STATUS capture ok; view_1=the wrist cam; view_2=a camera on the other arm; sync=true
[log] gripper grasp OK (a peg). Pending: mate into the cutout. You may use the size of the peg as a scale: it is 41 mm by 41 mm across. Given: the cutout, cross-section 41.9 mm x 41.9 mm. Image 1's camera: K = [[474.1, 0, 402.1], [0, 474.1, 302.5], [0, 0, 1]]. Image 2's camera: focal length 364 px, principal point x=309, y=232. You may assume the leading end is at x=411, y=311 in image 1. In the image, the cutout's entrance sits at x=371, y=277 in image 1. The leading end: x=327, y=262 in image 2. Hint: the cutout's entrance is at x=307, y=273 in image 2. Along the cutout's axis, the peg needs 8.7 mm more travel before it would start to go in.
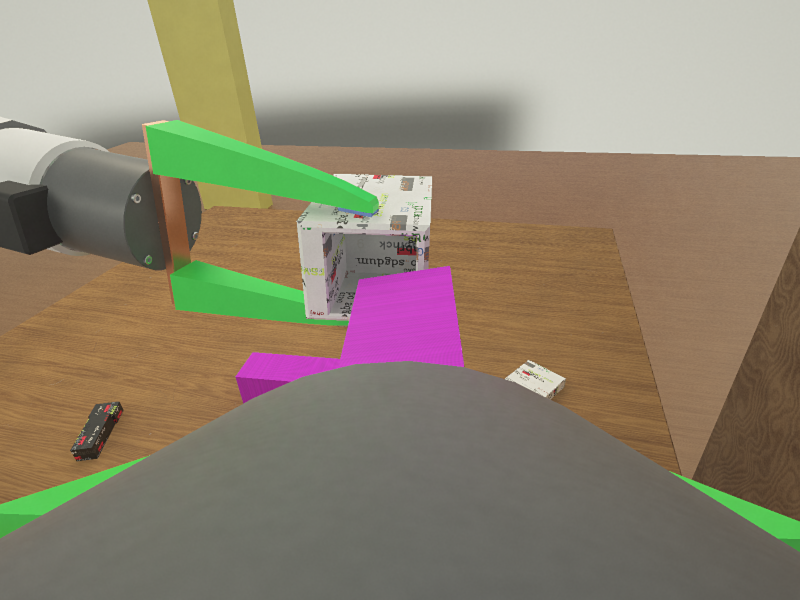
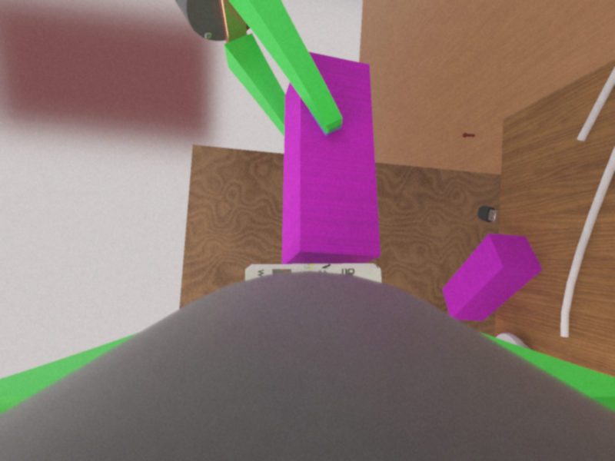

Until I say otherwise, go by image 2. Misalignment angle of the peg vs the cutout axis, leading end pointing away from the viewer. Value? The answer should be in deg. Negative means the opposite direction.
-2
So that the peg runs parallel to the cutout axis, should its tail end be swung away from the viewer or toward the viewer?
Toward
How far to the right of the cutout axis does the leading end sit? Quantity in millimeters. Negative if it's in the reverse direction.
10.3
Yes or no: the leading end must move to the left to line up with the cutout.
Yes
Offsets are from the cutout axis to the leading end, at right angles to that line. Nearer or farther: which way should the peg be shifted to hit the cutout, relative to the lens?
Nearer
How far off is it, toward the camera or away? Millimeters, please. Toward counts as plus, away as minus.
-21.2 mm
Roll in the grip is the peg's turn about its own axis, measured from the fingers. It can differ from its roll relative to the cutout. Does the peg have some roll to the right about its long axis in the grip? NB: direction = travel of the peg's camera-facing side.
Yes
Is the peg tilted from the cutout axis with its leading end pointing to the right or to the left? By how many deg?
Left, 1°
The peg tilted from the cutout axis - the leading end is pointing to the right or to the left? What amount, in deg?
Left, 1°
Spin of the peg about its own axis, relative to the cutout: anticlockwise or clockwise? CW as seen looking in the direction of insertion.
Anticlockwise
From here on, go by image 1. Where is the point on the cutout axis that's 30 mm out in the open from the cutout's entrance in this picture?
x=362, y=308
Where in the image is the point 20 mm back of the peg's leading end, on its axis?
x=411, y=335
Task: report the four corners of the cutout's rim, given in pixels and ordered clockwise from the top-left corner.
x=324, y=233, x=416, y=237, x=414, y=318, x=329, y=314
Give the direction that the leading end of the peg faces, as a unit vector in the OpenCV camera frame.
[0.03, -0.50, 0.87]
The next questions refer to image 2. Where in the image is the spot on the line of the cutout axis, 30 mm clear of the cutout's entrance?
x=306, y=212
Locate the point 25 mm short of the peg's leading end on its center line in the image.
x=327, y=217
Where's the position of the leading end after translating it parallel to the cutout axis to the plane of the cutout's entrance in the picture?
x=328, y=278
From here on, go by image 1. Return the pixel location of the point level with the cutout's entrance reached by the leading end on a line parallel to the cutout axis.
x=412, y=302
